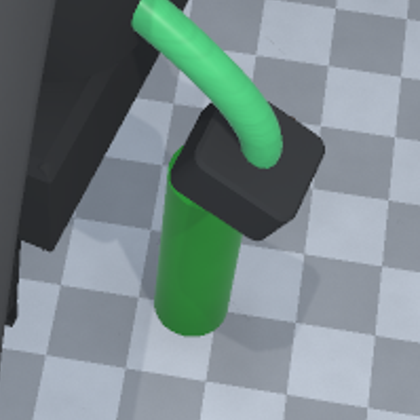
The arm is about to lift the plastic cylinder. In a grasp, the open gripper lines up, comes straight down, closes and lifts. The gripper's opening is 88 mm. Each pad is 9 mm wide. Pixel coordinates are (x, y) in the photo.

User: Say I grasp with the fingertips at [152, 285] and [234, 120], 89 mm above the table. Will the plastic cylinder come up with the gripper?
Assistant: Yes.
